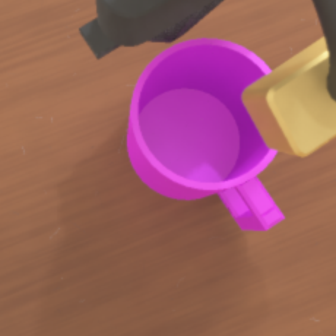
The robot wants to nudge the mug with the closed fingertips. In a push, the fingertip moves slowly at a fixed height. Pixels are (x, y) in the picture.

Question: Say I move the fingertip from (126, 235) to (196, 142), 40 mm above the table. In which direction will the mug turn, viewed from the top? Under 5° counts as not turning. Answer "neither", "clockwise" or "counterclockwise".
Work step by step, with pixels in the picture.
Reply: In the picture, it goes mostly up.
The center of mass is at (198, 139).
The push's line passes through the center of mass.
Pushing up, through the center of mass, slides it with almost no turn.
Answer: neither
